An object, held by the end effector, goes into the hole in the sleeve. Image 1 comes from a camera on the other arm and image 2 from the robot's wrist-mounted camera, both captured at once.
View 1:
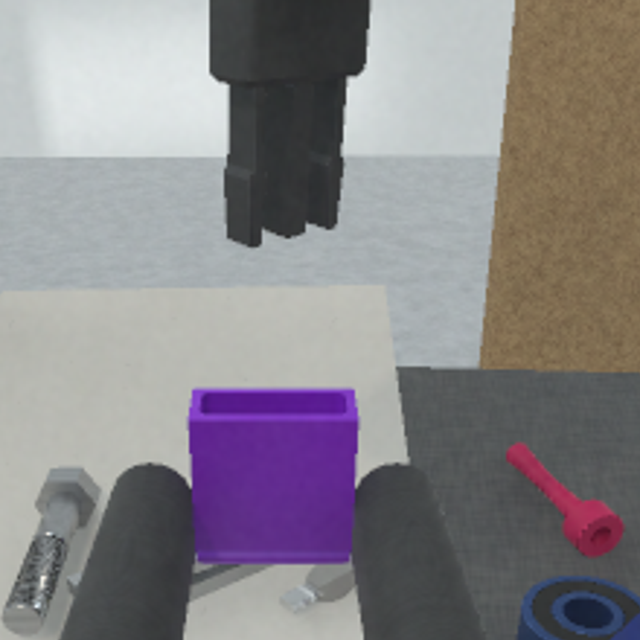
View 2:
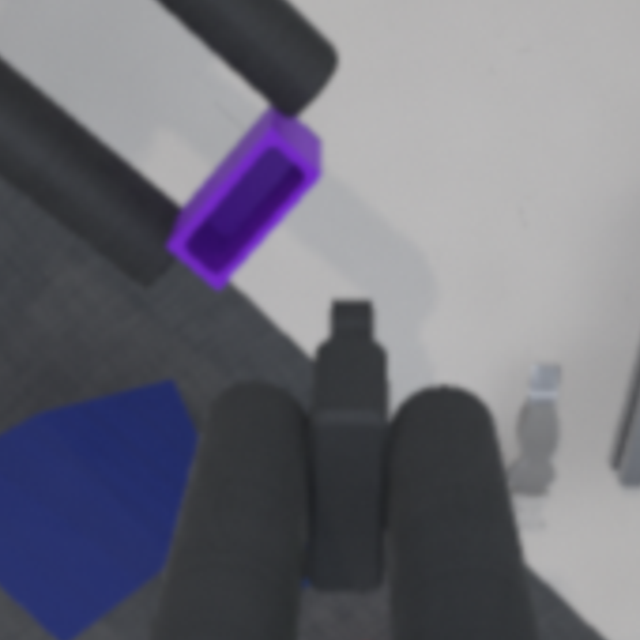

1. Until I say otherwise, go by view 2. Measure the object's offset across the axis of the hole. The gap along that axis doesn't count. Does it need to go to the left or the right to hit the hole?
left
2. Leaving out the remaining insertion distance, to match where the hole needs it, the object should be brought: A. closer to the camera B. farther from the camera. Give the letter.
A
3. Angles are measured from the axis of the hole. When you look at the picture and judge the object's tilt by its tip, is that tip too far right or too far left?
The tip is too far right.
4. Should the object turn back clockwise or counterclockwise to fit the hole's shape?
clockwise
